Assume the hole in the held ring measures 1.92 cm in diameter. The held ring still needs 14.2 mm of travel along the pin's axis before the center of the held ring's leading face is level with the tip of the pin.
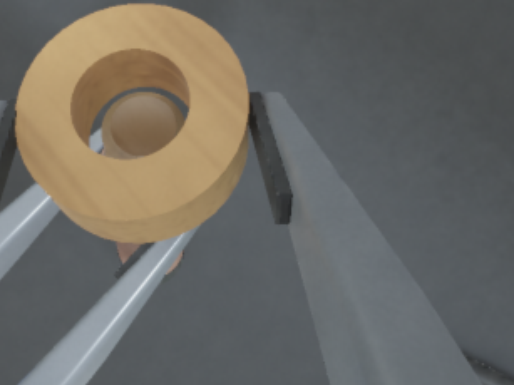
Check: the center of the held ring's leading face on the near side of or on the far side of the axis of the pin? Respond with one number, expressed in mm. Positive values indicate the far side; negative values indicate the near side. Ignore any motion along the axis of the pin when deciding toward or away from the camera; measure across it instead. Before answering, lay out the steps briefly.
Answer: Leading end at (142, 135), pin at (143, 125)
Gap along the axis ≈ 14.2 mm
Pushed straight on, it lands at (144, 165)
Its miss has a component of 39.7 px to the near side
Scale that way ≈ 4.71 px/mm
Offset = 39.7 / 4.71 = 8.4 mm
Final answer: -8.4
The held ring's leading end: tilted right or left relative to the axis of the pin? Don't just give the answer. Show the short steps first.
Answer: Leading end at (142, 135)
10 mm back along its center line: (133, 111)
If it were straight, that would be at (141, 110)
The difference has a component of 7.4 px left
At about 6.15 px/mm, that's 7.4 / 6.15 = 1.2 mm
Its tail end leans asin(1.2 / 10) = 7° that way, so its leading end points right
Final answer: right
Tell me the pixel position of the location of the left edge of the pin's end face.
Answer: (110, 127)
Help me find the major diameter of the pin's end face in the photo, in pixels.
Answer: 66 px
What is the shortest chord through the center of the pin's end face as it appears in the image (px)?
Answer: 60 px
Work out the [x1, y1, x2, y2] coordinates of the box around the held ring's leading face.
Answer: [40, 45, 248, 243]
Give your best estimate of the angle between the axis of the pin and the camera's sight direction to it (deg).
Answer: 25°
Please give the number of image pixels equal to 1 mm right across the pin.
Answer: 4.9
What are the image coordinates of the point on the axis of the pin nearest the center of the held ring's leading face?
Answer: (141, 92)
